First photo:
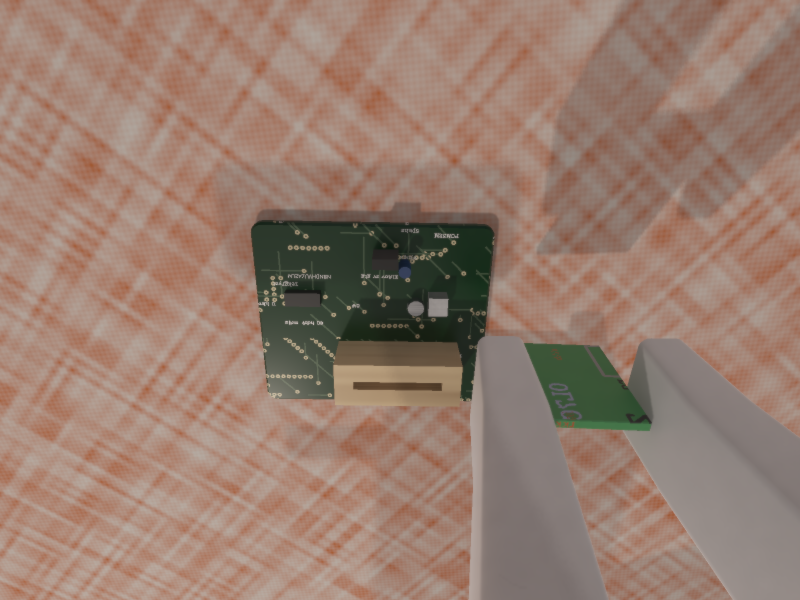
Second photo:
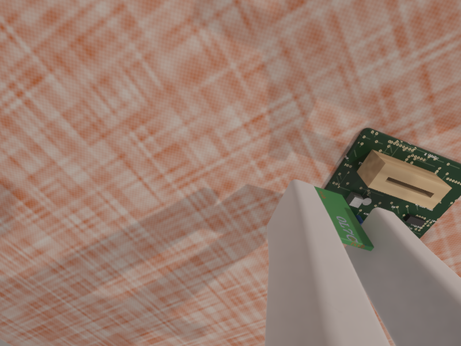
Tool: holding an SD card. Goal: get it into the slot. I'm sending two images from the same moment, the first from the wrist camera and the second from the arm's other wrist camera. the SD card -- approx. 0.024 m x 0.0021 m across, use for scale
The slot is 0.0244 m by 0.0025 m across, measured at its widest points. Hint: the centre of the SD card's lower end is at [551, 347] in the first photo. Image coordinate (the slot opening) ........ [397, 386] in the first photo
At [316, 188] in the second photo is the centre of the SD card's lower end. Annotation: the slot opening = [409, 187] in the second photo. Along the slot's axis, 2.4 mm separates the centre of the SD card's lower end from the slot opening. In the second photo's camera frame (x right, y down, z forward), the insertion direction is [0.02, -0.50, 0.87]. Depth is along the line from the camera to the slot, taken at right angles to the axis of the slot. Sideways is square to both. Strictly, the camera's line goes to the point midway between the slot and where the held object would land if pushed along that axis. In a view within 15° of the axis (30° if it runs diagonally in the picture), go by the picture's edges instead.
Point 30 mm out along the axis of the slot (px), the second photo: [455, 233]
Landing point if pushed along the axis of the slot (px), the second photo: [315, 185]
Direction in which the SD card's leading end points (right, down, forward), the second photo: [-0.02, -0.51, 0.86]
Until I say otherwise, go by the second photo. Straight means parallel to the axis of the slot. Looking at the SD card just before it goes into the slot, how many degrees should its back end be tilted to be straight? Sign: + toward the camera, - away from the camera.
+2°
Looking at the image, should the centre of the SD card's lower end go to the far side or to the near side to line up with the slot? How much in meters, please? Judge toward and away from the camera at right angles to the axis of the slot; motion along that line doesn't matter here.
Far side, 0.0273 m
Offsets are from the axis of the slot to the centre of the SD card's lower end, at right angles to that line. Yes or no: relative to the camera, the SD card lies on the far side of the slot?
No
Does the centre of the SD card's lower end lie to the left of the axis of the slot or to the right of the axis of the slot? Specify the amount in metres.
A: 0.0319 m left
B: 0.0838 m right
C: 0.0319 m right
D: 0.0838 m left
A
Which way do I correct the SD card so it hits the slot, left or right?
right
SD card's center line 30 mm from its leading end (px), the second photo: [341, 237]
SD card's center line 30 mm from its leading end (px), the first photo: [587, 418]
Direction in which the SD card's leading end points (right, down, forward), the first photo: [0.04, -0.40, 0.92]
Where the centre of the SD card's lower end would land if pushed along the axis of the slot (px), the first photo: [548, 342]
